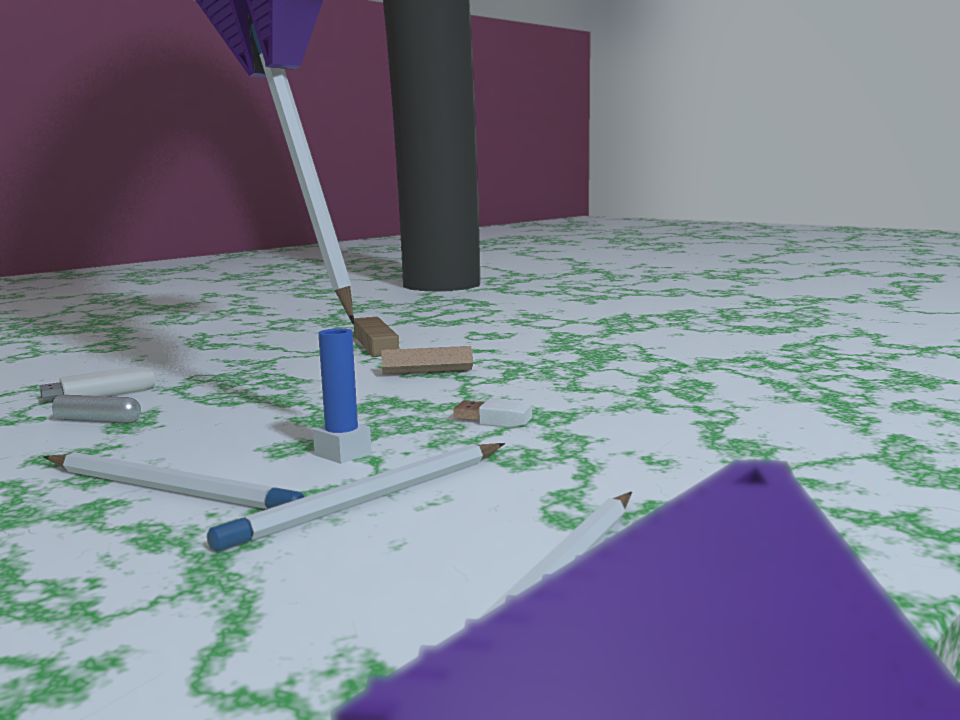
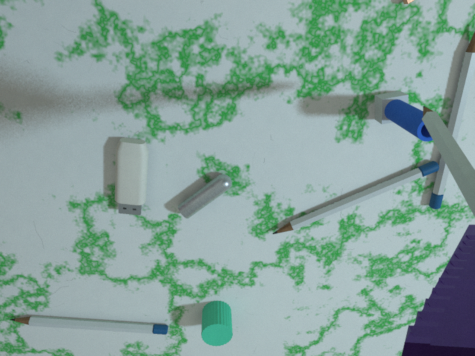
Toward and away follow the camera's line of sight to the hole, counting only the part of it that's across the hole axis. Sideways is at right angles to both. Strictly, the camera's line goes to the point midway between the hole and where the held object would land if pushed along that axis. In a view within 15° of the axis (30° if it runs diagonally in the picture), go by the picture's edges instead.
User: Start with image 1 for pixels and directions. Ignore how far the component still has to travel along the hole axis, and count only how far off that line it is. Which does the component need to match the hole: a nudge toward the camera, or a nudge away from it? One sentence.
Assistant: It needs a nudge toward the camera.
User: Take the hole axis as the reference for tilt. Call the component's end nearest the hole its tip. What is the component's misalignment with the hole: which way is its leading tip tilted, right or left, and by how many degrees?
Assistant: Right, 14 degrees
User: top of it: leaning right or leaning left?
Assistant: left
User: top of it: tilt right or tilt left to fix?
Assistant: right
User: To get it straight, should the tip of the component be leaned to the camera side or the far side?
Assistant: Lean it 11° to the far side.
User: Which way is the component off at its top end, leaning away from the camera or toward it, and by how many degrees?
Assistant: Away from the camera, 11°
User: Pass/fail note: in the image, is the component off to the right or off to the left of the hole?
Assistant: Off to the right
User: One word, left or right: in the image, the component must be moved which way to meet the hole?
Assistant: left
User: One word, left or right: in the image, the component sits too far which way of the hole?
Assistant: right
